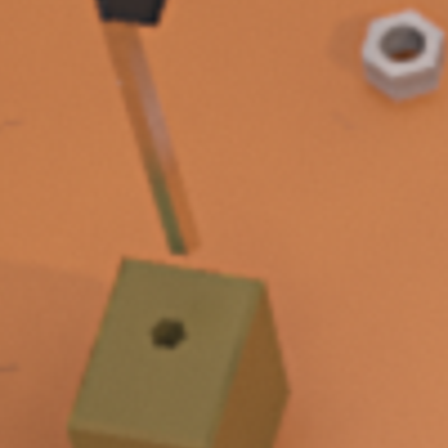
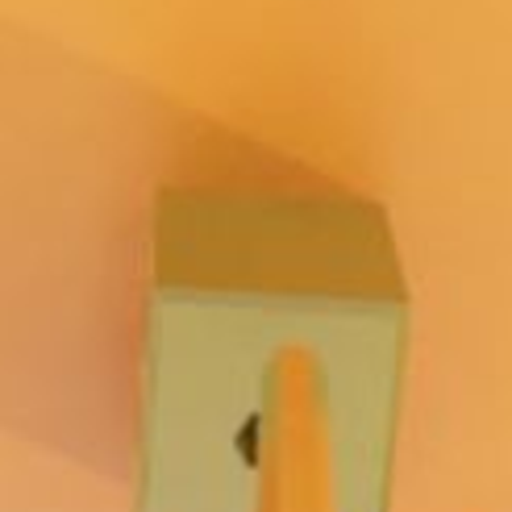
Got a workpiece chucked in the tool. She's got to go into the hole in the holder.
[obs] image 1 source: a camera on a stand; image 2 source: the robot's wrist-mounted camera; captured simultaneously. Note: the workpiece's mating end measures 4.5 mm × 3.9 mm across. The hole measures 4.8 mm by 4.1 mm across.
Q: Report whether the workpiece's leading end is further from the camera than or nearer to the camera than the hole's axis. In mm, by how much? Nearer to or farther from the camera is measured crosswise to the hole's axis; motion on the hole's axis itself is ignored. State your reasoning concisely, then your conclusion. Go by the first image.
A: The first image: leading end at (184, 243), hole at (168, 333)
The second image: leading end at (294, 372), hole at (266, 441)
Let g be the gap along the axis, d the offset away from the first image's camera, and s the offset to the right in the first image
s ≈ 4.5 mm
In the first image it looks 9.8 mm out along the axis: 0.59 g + 0.81 d - 0.01 s = 9.8
In the second image it looks -4.3 mm out along the axis: 0.38 g - 0.88 d - 0.28 s = -4.3
Solving: g = 7.5 mm, d = 6.7 mm
Final answer: Further, 6.7 mm

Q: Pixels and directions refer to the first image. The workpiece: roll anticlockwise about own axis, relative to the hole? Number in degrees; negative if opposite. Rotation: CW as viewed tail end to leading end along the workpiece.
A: 0

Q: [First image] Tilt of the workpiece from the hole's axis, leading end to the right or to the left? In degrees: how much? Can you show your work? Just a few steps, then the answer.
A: Leading end at (184, 243)
30 mm back along its center line: (135, 81)
If it were straight, that would be at (144, 85)
The difference has a component of 8.0 px to the left
At about 8.83 px/mm, that's 8.0 / 8.83 = 0.9 mm
Its tail end leans asin(0.9 / 30) = 2° that way, so its leading end points to the right
Final answer: Right, 2 degrees

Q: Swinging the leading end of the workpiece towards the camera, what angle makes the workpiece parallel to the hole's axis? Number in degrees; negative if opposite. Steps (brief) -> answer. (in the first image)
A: If it were straight, the workpiece would be seen about 37° from end-on
It's seen about 39° from end-on
Its tail end leans 39 - 37 = 2° further from the camera, so its leading end points nearer to the camera
Final answer: -2

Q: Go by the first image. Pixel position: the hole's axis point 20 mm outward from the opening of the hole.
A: (142, 233)

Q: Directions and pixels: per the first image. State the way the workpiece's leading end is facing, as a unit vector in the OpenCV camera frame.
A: [0.04, 0.44, 0.90]

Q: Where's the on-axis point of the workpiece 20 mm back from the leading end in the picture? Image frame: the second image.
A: (295, 490)

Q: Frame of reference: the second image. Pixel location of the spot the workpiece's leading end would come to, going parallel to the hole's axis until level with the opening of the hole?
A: (289, 334)

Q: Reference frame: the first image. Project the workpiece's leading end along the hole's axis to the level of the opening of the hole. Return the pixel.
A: (193, 281)

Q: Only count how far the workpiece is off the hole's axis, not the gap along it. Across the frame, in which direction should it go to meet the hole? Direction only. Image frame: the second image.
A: left

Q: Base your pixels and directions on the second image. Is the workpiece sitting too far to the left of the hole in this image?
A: No

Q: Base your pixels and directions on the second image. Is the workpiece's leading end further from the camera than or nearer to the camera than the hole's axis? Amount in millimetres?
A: Nearer, 7.7 mm

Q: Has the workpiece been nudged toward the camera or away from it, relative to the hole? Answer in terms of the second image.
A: Toward it
